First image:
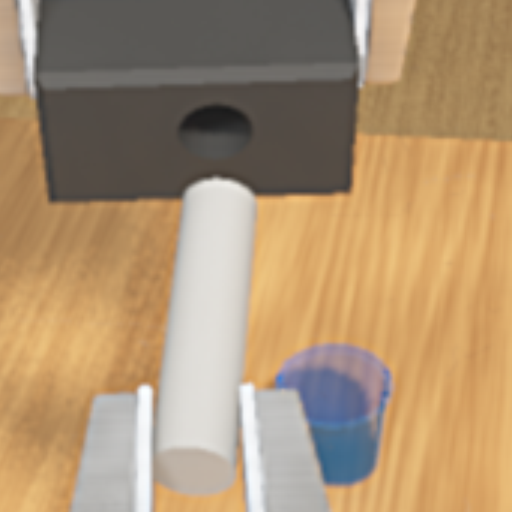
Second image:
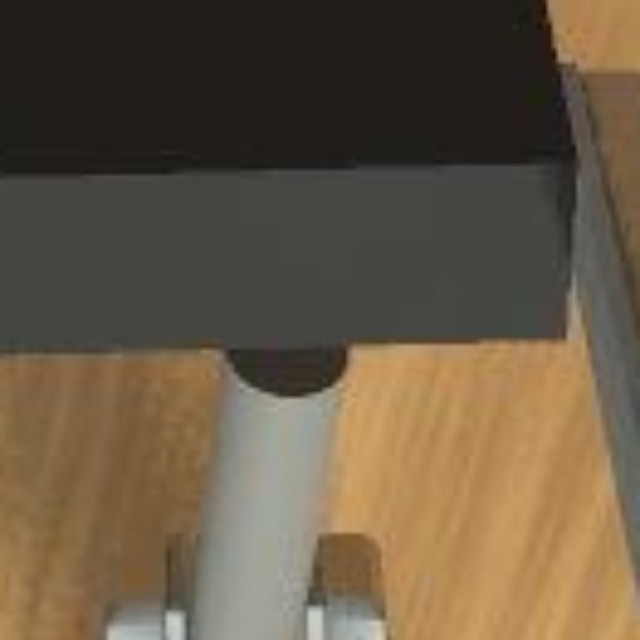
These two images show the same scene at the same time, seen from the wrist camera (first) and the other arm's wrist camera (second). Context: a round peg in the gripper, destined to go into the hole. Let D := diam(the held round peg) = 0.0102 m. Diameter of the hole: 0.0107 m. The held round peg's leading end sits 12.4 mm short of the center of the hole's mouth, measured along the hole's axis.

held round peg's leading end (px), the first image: (220, 205)
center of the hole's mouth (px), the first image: (215, 132)
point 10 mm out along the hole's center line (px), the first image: (218, 183)
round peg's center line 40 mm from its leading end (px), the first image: (192, 466)
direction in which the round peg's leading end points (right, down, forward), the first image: [0.11, -0.67, 0.73]
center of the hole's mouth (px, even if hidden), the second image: (283, 251)
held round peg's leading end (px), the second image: (286, 345)
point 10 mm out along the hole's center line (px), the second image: (285, 341)
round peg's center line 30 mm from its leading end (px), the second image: (250, 577)
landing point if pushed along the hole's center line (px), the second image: (284, 233)
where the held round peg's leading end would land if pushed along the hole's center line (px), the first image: (216, 141)

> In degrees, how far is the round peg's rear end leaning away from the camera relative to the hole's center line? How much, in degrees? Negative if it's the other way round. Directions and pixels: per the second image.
1

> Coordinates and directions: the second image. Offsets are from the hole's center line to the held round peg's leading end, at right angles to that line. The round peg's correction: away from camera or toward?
Toward the camera.

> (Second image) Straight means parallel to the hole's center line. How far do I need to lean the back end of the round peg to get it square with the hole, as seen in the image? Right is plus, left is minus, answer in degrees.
7°
